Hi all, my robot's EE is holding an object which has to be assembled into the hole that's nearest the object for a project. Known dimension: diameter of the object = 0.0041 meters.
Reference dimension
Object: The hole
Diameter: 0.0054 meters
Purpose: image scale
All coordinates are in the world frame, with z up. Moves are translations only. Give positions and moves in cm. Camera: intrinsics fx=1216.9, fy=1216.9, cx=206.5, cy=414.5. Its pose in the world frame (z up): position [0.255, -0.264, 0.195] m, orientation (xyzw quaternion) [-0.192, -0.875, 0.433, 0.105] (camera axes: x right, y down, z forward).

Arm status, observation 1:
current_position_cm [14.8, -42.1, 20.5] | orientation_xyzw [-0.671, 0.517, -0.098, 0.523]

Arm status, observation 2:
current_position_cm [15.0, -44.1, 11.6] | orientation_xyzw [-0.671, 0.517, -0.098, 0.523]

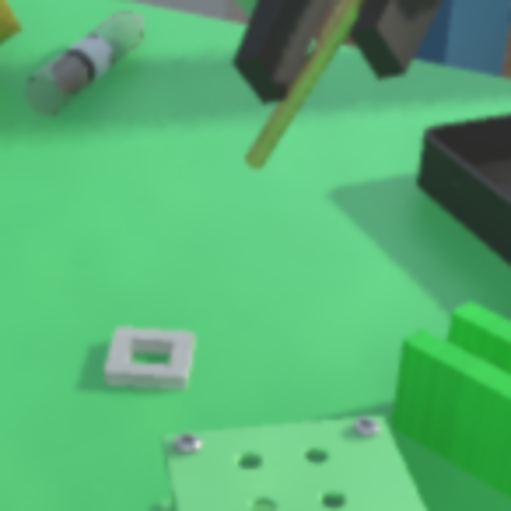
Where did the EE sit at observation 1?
[14.8, -42.1, 20.5]

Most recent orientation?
[-0.671, 0.517, -0.098, 0.523]

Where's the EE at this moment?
[15.0, -44.1, 11.6]

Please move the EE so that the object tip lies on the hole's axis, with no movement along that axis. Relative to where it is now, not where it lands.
[0.0, 0.4, 0.0]
